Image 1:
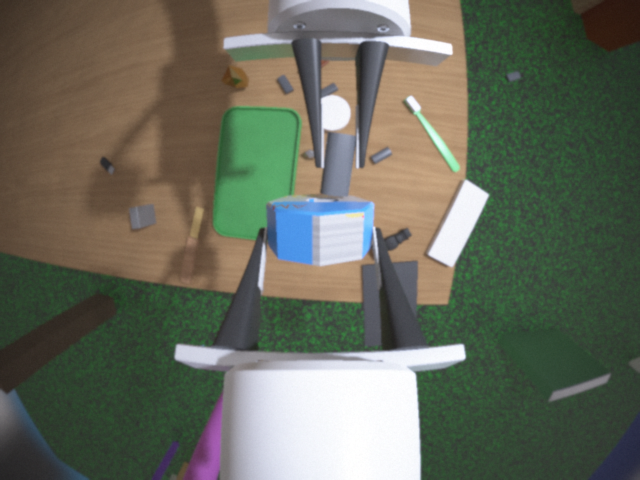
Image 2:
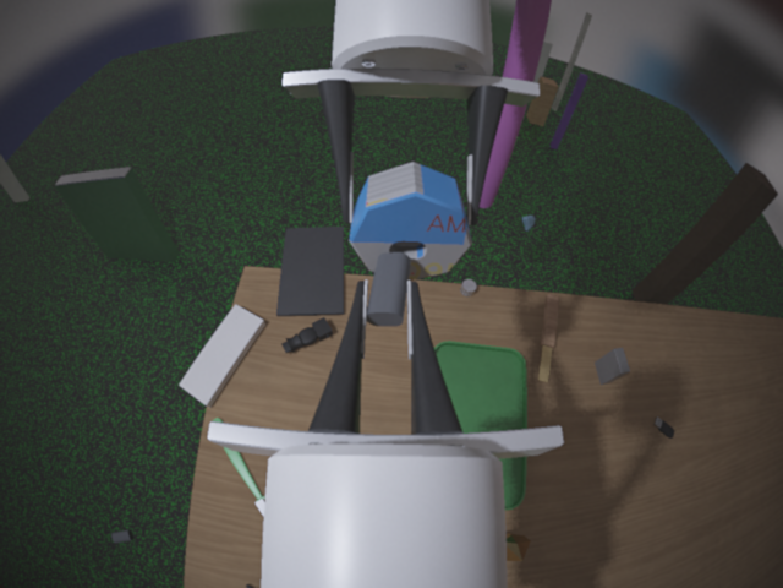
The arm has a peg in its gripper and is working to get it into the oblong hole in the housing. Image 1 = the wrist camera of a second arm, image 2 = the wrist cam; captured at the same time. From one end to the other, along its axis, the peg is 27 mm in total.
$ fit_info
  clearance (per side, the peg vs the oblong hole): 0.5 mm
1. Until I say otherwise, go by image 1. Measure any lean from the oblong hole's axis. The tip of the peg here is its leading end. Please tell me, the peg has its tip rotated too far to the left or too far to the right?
Too far to the left.
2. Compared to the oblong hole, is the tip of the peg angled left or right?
Left.
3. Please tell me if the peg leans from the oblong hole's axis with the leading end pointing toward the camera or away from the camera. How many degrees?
0 degrees
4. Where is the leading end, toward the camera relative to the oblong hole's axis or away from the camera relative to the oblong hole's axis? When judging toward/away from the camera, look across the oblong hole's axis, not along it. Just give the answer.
away
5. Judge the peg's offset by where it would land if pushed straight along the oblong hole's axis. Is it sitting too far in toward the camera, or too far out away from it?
Too far out away from it
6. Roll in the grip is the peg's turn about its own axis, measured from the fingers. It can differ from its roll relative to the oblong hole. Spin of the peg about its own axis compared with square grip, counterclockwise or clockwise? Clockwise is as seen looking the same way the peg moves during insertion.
counterclockwise
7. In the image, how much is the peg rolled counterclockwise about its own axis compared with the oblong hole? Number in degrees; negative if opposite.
12
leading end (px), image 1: (334, 194)
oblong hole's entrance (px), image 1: (322, 199)
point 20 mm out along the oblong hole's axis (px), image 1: (322, 154)
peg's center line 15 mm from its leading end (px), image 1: (338, 161)
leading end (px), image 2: (394, 260)
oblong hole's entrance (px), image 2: (408, 250)
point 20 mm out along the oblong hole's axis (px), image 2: (409, 292)
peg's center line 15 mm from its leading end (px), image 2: (389, 291)
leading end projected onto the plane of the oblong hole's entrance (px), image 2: (394, 256)
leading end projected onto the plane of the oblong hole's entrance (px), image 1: (334, 198)
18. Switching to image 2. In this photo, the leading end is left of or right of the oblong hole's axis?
left
